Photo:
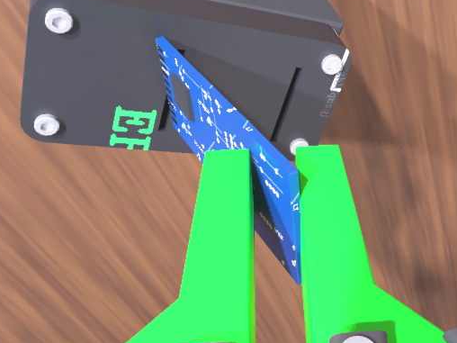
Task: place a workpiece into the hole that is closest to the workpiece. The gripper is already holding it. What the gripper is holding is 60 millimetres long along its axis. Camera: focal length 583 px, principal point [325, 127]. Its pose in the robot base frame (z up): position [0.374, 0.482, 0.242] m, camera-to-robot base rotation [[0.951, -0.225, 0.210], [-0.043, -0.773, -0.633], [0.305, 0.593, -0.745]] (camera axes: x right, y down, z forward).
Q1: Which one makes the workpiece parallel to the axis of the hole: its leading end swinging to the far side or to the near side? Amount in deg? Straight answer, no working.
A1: near side, 6.5 degrees
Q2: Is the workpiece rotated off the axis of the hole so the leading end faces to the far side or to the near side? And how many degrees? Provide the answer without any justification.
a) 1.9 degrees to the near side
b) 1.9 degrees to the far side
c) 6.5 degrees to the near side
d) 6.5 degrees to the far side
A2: d
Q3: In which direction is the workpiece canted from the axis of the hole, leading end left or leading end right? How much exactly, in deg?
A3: left, 14.4 degrees
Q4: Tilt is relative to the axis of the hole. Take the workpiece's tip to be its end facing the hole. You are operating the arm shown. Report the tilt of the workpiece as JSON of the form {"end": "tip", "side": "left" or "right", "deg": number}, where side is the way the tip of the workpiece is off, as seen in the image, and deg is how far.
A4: {"end": "tip", "side": "left", "deg": 14.4}
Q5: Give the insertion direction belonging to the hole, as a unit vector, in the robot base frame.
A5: [0.00, 0.00, -1.00]
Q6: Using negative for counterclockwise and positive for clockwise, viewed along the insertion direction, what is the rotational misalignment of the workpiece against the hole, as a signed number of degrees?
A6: -19.7°
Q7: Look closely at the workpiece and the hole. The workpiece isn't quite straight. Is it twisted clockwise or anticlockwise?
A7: anticlockwise
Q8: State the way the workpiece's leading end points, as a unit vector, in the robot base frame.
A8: [-0.25, -0.10, -0.96]
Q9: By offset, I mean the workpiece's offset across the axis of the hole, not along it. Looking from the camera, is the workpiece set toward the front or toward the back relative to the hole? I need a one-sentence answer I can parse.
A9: It is set toward the front.
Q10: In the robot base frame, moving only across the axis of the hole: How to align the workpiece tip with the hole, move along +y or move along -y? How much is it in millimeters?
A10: -y, 4 mm
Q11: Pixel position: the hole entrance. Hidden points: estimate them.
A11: [171, 92]
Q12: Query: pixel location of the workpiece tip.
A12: [168, 82]
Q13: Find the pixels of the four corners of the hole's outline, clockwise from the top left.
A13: [177, 48], [185, 50], [165, 131], [157, 130]
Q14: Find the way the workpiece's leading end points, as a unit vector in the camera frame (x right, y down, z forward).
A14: [-0.53, -0.44, 0.73]
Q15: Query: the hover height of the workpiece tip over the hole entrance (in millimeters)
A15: 2 mm
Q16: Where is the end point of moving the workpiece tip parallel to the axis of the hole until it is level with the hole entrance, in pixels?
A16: [167, 79]
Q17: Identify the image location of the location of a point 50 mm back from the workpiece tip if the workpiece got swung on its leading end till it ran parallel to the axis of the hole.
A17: [199, 246]
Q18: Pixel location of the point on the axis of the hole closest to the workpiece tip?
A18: [171, 95]
